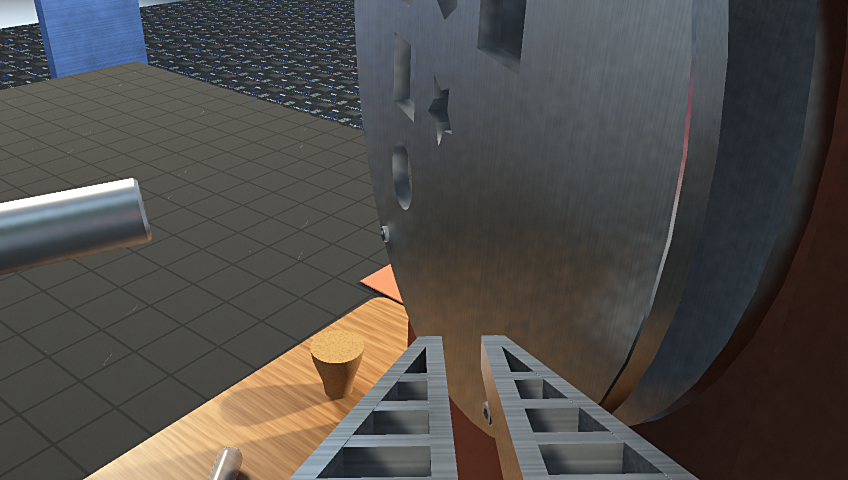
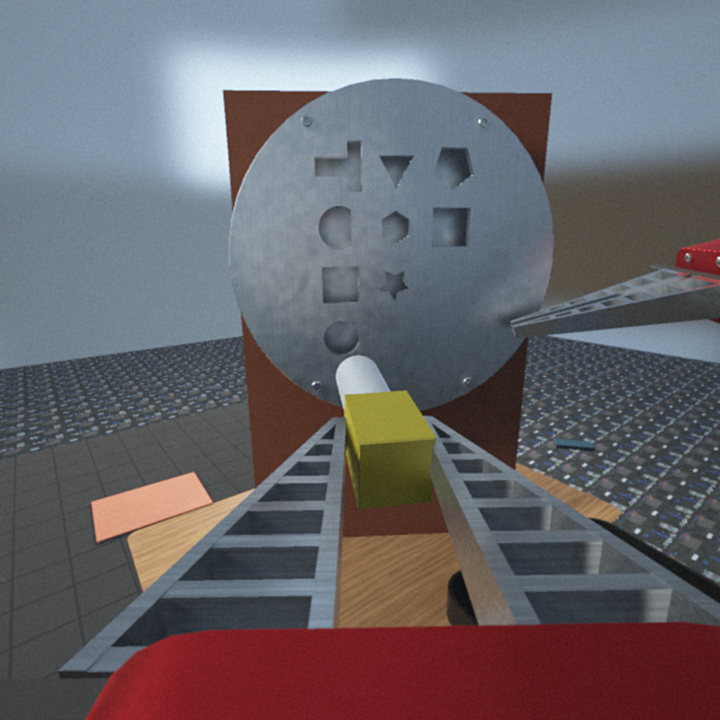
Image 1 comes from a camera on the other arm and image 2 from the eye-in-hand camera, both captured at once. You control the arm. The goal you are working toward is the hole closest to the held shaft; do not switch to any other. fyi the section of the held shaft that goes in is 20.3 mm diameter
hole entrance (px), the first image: (401, 175)
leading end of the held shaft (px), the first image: (144, 209)
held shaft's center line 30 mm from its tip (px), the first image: (38, 231)
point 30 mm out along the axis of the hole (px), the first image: (317, 184)
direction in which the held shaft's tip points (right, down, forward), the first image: [0.91, -0.23, 0.33]
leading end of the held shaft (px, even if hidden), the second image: (357, 375)
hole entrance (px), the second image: (341, 338)
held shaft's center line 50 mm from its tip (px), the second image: (376, 424)
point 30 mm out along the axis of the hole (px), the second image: (342, 349)
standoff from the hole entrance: 85 mm
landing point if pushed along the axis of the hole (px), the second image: (351, 338)
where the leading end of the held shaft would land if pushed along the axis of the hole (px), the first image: (407, 182)

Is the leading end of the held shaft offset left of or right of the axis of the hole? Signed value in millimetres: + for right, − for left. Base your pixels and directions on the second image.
6

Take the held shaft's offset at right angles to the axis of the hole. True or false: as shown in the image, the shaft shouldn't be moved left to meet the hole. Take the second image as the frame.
False

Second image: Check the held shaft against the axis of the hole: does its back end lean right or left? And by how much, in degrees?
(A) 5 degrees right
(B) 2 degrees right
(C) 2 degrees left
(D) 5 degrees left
A

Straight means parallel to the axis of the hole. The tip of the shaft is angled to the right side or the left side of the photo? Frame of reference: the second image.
It is angled to the left side.

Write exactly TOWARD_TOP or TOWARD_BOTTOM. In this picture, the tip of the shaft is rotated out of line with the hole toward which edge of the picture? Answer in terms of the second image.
TOWARD_TOP

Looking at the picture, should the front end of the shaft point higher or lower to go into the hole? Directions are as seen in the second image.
lower

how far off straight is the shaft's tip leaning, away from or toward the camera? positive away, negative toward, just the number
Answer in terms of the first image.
+3°

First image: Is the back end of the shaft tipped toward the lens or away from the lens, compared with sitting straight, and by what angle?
Toward the lens, 3°
